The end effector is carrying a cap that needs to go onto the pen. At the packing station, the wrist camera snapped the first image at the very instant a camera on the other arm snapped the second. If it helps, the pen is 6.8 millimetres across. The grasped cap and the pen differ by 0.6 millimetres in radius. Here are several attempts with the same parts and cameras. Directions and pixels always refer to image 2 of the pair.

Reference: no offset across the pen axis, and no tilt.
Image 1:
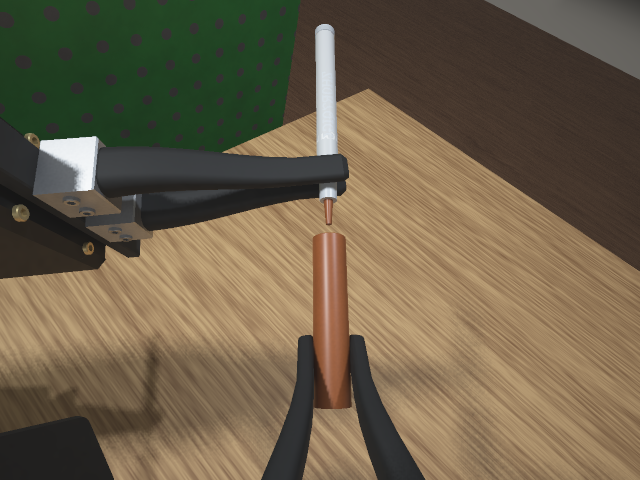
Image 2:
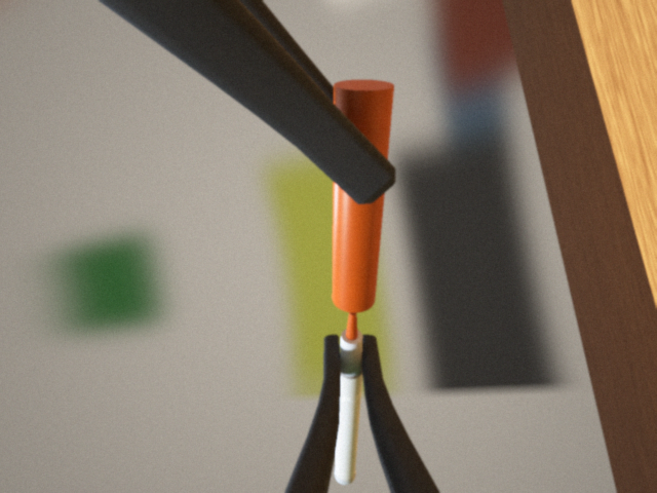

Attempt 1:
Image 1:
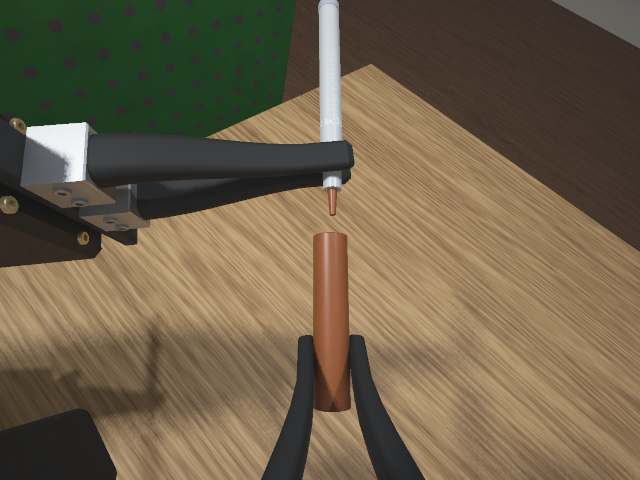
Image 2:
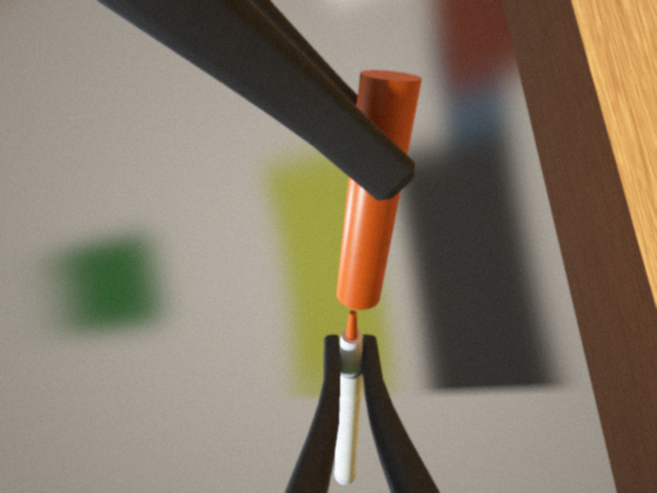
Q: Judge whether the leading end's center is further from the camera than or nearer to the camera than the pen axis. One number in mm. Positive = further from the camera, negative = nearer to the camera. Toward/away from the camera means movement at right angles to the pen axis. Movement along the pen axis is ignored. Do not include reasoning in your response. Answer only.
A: -0.8

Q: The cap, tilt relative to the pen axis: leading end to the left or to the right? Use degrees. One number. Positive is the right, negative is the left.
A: -4

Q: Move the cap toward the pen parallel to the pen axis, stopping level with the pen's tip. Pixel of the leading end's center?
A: (357, 315)

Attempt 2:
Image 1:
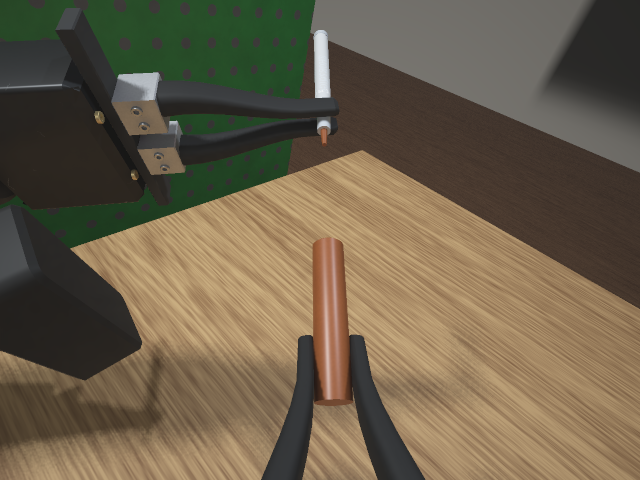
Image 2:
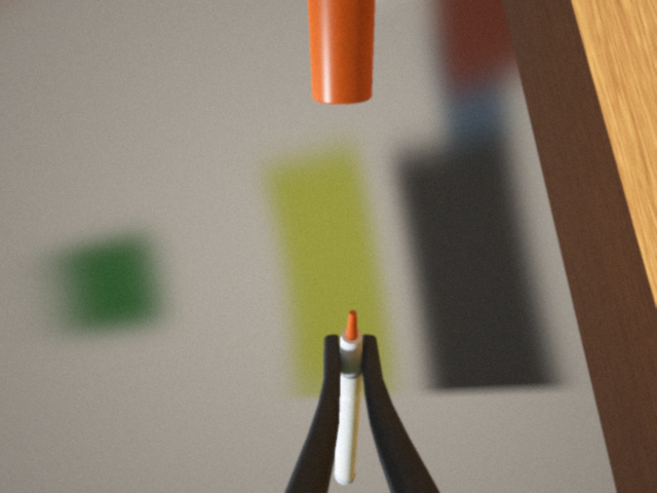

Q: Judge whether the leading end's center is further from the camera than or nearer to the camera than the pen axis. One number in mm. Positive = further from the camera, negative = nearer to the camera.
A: -0.5

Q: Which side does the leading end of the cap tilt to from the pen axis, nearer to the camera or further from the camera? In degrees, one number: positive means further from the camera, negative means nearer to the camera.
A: 0

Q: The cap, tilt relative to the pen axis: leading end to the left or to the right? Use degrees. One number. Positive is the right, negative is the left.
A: 1

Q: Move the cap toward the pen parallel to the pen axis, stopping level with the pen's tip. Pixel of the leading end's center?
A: (338, 313)

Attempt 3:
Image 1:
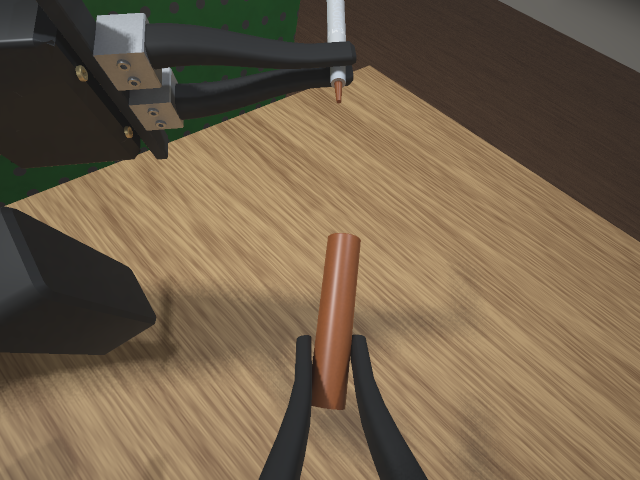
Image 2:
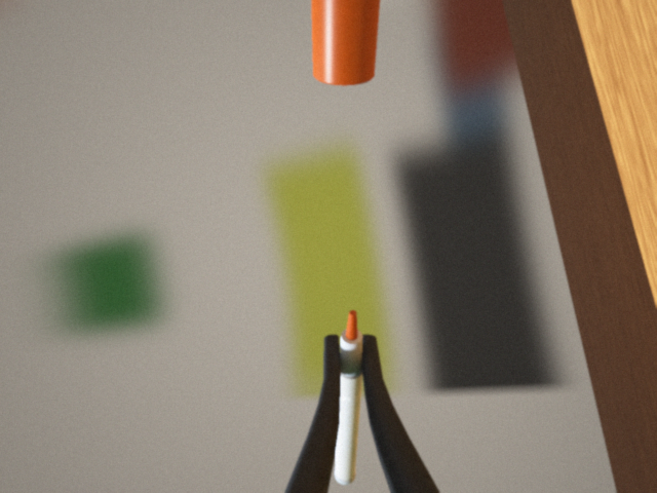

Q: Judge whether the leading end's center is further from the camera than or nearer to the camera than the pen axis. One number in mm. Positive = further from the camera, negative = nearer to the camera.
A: -0.3

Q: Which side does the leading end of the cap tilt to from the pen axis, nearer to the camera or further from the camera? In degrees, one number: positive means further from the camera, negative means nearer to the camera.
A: 8

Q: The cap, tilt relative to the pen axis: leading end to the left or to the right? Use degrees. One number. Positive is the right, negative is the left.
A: -1

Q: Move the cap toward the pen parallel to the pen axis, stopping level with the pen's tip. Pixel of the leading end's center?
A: (338, 312)

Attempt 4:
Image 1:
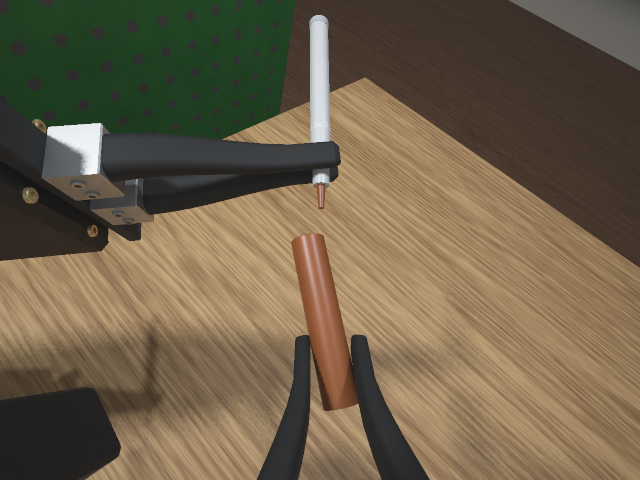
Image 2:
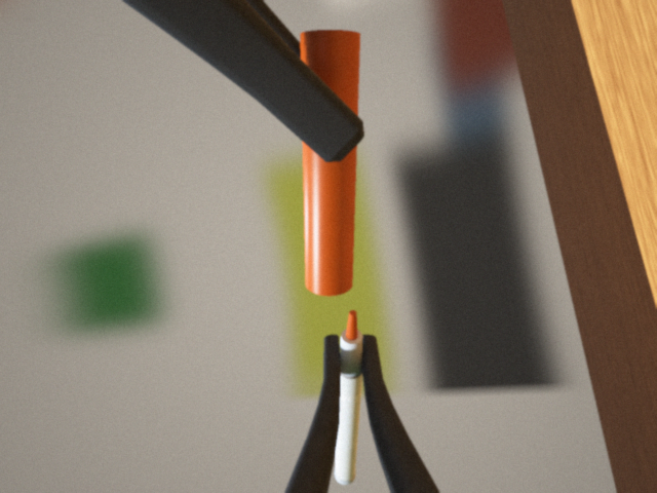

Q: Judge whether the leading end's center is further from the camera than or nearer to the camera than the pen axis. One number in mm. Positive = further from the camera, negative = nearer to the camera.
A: -5.4

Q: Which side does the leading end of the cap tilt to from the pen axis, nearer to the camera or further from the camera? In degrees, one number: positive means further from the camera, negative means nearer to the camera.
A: -11

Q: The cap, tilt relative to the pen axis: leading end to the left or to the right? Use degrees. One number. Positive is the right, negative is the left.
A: 0

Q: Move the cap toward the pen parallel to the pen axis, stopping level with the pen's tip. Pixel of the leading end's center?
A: (329, 326)
